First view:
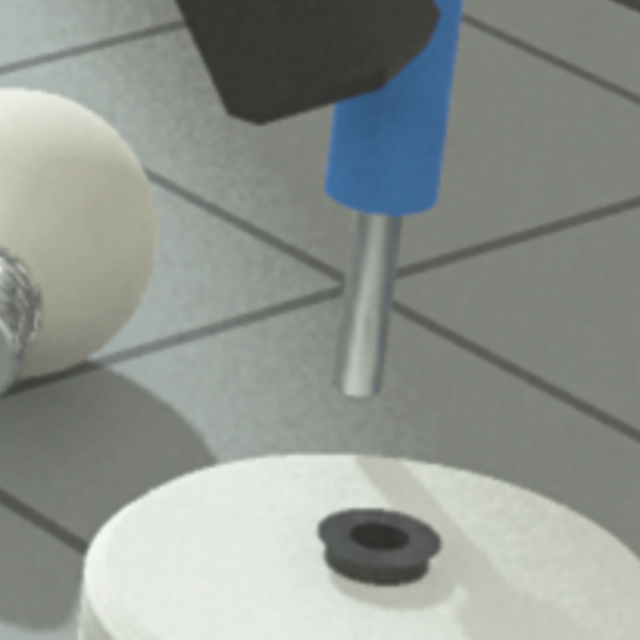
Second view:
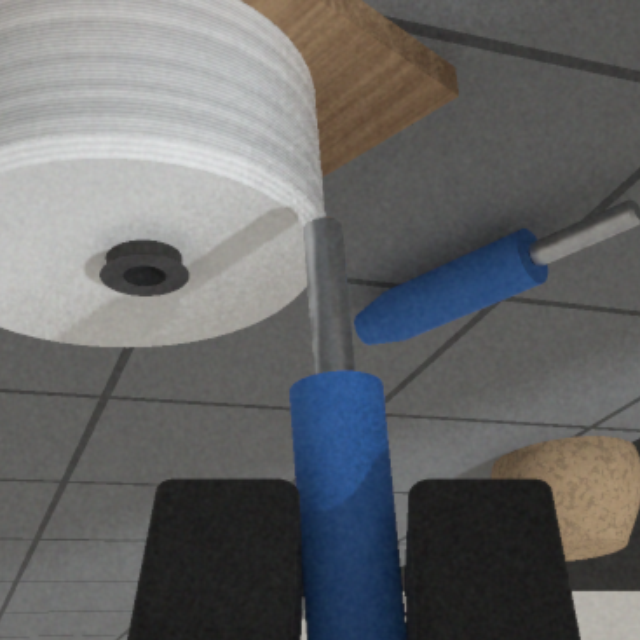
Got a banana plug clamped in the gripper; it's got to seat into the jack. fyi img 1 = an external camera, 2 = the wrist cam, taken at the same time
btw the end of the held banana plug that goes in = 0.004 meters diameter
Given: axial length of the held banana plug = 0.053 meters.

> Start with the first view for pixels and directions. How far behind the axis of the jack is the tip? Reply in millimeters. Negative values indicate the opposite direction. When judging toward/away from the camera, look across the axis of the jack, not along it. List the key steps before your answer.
The first view: tip at [356, 392], jack at [379, 537]
The second view: tip at [322, 223], jack at [144, 275]
Let g be the gap along the axis, d the offset away from the first view's camera, and s the offset to the right in the first view
s ≈ -3.2 mm
In the first view it looks 11.5 mm out along the axis: 0.89 g + 0.45 d = 11.5
In the second view it looks 17.8 mm across the axis (right is positive): 0.86 d + 0.51 s = 17.8
Solving: g = 1.5 mm, d = 22.6 mm
=> +22.6
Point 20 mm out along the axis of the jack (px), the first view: [408, 306]
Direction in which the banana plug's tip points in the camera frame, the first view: [-0.05, 0.90, 0.43]
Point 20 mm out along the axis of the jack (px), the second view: [150, 446]
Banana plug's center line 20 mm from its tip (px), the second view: [337, 408]
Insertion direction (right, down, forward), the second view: [-0.08, -0.96, 0.26]
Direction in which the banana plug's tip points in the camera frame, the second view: [-0.08, -0.96, 0.26]
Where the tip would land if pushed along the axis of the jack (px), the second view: [321, 210]
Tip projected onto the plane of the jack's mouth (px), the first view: [354, 408]

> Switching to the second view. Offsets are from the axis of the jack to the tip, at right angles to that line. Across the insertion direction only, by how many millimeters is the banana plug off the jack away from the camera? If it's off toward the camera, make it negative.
-12.6 mm

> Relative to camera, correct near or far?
Far
